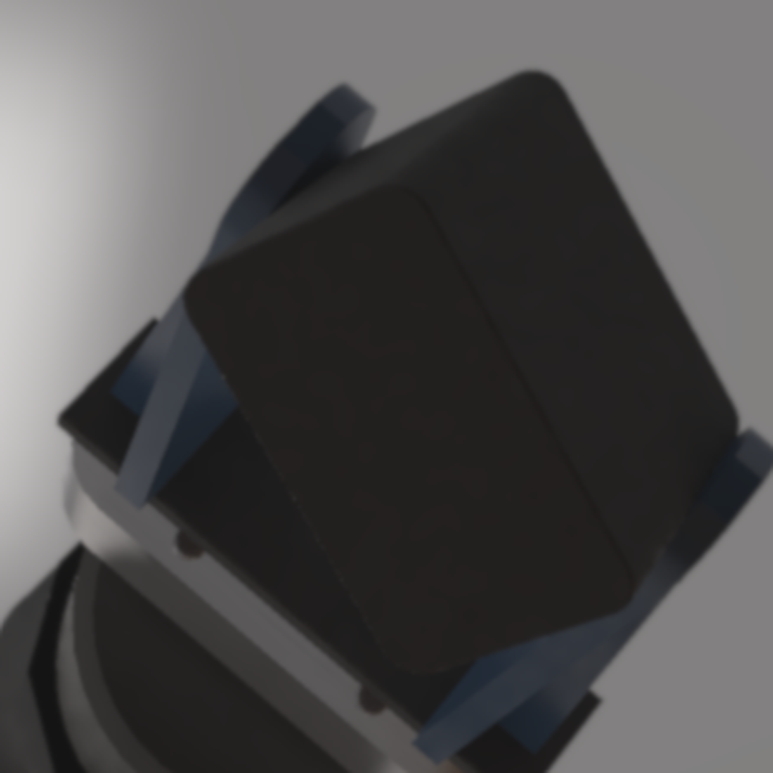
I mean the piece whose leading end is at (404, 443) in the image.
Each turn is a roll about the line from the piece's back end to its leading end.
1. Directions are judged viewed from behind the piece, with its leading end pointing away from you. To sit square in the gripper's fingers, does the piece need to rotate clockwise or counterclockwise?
clockwise
